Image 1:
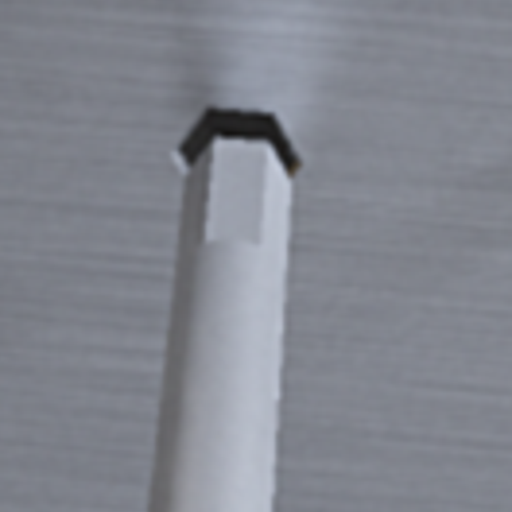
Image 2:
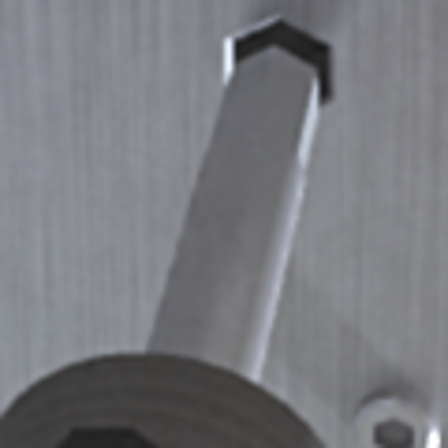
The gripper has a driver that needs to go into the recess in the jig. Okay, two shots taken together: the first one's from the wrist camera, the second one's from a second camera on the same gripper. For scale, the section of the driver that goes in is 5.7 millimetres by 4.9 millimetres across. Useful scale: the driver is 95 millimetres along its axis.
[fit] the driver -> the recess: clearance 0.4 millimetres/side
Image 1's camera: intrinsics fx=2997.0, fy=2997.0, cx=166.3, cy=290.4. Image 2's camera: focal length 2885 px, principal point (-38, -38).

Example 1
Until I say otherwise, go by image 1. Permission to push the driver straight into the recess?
Yes. It's lined up and straight, so slide it straight in.

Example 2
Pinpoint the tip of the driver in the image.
(238, 175)

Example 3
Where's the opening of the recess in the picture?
(236, 158)

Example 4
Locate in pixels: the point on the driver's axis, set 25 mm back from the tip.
(212, 472)

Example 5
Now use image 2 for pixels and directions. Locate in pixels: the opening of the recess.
(279, 70)

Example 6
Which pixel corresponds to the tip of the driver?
(275, 86)

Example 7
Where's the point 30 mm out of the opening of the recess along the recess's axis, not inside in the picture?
(201, 360)

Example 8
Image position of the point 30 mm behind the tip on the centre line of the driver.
(196, 382)

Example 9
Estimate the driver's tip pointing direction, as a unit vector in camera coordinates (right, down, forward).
[0.22, -0.44, 0.87]

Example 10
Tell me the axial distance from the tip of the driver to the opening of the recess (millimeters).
2 mm

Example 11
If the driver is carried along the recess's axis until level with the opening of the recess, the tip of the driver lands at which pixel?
(279, 73)

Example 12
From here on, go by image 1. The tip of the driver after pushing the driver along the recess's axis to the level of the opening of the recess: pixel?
(239, 158)
